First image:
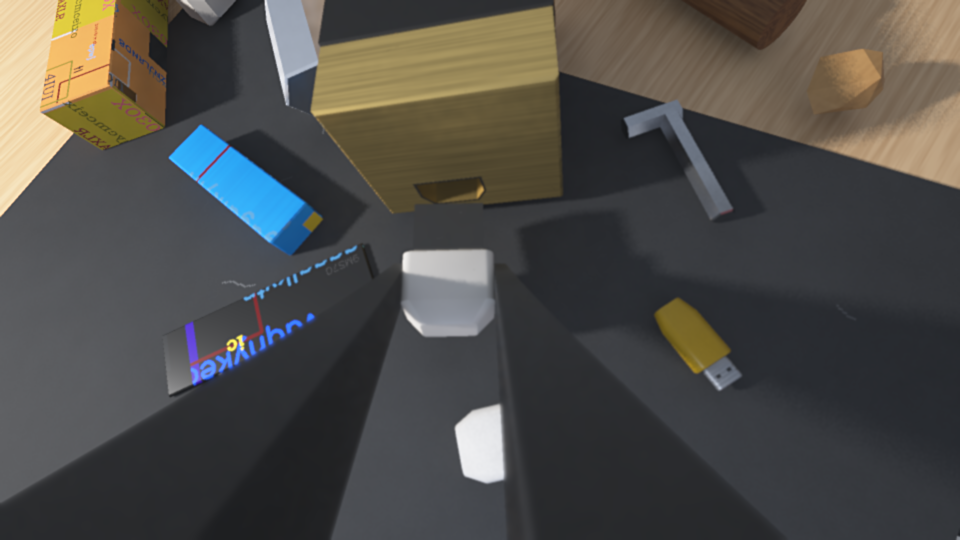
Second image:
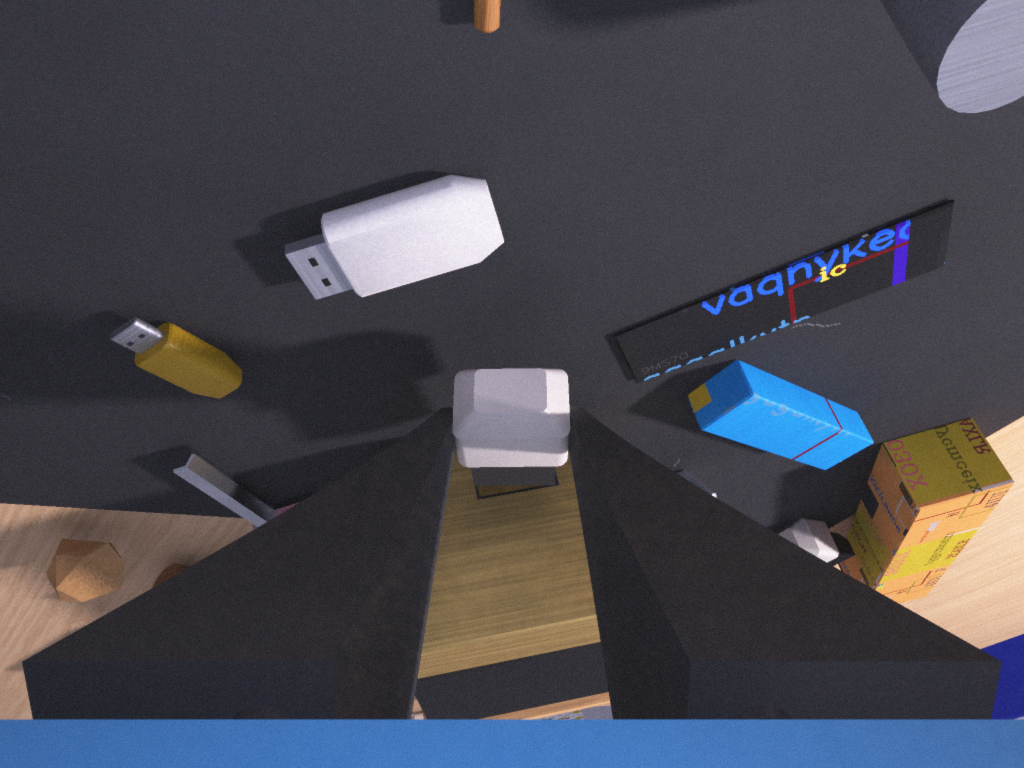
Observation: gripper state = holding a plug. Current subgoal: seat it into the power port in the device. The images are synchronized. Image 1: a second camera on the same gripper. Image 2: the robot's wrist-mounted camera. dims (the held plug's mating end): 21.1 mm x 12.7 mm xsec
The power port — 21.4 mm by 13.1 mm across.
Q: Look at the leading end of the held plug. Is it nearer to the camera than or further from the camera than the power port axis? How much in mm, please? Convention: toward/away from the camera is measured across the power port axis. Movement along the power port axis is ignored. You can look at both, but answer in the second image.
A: nearer, 4.0 mm
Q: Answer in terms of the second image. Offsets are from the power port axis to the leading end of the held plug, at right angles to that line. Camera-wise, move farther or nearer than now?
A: Farther
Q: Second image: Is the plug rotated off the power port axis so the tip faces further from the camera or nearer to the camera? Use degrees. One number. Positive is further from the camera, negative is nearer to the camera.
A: +5
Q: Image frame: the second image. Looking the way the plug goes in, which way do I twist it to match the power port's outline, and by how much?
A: Counterclockwise, 11°
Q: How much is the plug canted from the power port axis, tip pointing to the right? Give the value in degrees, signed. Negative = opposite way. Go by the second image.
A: +1
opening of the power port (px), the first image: (452, 191)
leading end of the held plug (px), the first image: (450, 214)
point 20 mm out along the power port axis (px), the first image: (451, 245)
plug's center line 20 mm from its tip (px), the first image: (449, 270)
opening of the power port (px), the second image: (513, 469)
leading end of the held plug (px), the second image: (514, 463)
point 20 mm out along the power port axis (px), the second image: (513, 432)
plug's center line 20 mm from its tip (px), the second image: (512, 429)
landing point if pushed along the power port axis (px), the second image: (514, 482)
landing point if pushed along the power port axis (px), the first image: (450, 185)
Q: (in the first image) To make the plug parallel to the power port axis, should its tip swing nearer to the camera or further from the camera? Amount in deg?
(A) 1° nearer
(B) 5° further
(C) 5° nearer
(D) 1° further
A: C
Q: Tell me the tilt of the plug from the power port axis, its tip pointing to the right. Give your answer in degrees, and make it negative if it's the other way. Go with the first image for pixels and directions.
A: 0
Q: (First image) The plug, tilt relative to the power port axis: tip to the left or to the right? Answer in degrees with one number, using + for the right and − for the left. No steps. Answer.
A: 0
